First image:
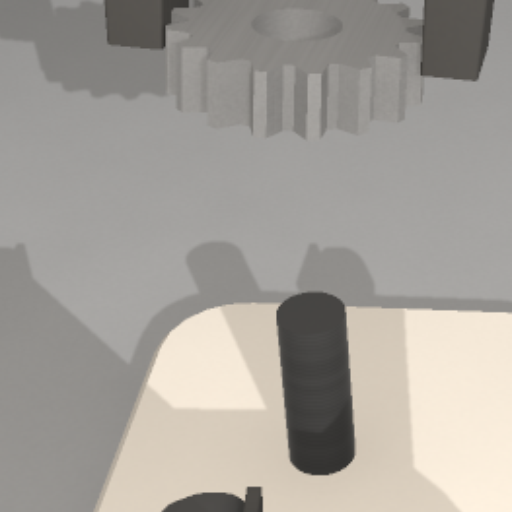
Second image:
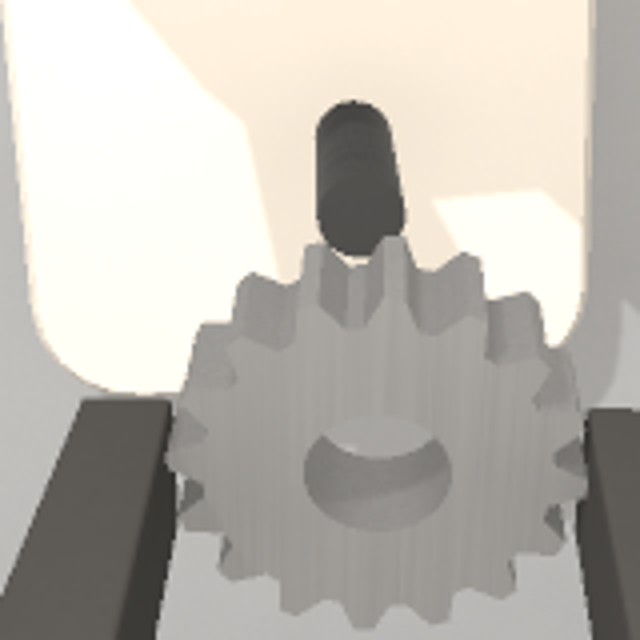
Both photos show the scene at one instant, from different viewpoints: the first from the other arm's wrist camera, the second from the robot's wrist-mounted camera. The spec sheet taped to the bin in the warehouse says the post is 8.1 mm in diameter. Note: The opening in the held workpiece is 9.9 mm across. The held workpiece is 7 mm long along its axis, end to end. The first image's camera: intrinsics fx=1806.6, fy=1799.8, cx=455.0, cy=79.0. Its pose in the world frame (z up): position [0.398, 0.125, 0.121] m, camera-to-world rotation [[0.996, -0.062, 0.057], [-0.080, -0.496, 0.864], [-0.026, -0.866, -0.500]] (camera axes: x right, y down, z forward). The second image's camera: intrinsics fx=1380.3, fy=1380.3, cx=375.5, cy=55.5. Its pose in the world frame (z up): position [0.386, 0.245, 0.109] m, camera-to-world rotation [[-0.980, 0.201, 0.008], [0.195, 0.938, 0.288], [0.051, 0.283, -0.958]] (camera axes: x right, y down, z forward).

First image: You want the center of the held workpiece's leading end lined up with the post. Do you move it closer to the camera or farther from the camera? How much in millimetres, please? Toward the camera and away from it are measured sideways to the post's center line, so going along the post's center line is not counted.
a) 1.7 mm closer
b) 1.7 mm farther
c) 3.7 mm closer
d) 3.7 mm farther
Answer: a
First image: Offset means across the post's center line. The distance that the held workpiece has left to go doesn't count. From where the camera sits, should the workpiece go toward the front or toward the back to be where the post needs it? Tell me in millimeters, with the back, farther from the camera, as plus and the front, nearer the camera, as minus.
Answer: -1.7 mm
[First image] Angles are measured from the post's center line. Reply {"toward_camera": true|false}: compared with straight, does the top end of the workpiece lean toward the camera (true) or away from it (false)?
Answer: {"toward_camera": false}
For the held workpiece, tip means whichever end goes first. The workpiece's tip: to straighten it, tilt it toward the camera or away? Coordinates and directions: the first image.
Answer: Away, by 7.1°.
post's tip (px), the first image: (310, 312)
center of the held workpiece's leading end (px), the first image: (295, 87)
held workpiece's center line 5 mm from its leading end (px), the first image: (296, 45)
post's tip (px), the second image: (361, 217)
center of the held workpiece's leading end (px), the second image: (379, 403)
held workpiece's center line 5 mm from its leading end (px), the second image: (378, 450)
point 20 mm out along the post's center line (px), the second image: (372, 319)
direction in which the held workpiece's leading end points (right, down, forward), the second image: [0.01, -0.42, 0.91]
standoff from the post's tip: 29.4 mm
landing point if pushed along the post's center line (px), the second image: (362, 234)
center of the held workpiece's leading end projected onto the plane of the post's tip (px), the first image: (313, 303)
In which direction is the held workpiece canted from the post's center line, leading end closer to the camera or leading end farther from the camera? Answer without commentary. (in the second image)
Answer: closer
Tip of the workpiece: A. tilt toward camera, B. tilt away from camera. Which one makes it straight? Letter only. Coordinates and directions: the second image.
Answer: B
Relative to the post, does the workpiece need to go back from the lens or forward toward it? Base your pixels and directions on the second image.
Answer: Forward toward the lens, 1.8 mm.
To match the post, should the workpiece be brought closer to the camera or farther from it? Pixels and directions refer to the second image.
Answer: Closer
